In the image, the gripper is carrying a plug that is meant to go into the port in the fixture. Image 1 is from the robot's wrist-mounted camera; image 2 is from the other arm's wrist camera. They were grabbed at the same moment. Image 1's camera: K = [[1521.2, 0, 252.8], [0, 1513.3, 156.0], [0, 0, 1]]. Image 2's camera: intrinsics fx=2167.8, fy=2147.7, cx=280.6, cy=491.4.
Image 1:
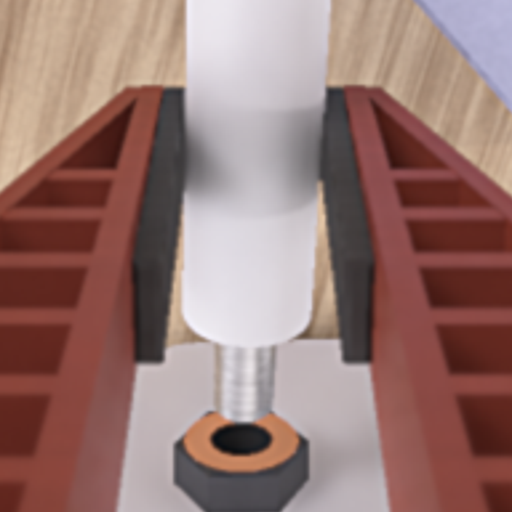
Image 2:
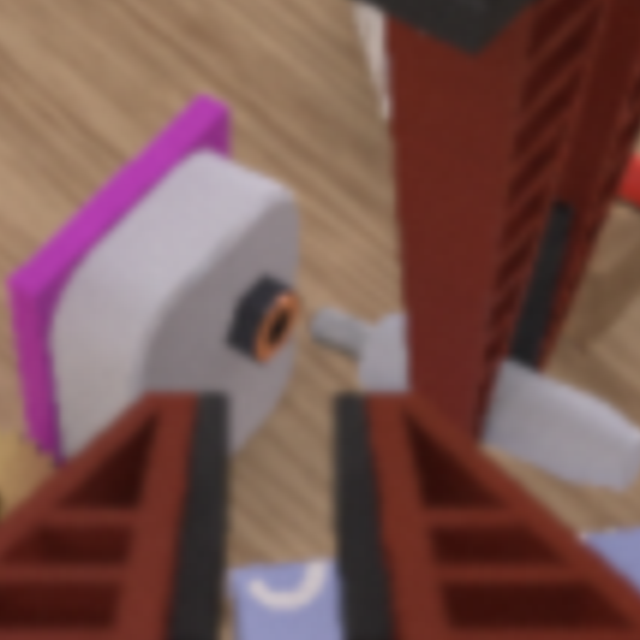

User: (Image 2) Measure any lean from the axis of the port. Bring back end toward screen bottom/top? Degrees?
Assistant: Toward screen bottom, 2°
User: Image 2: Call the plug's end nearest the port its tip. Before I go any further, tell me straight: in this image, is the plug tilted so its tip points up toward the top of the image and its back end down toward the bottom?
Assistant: No
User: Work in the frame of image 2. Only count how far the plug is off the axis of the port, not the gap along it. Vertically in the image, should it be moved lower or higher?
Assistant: Lower
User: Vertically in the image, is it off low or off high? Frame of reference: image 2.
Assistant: High
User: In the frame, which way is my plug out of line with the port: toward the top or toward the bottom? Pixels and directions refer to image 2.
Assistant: top
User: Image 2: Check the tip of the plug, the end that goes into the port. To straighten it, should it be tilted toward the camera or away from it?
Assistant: Toward the camera
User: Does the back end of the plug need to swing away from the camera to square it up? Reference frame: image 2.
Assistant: Yes
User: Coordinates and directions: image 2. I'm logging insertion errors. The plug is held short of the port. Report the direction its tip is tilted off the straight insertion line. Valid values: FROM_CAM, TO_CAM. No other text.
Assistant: FROM_CAM
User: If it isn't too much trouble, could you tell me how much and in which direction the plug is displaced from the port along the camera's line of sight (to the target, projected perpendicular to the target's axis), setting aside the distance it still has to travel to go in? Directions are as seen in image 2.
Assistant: 4.0 mm toward the camera
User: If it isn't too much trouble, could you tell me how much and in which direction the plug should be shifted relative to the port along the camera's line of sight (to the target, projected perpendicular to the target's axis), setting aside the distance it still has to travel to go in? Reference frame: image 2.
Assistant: 4.0 mm away from the camera
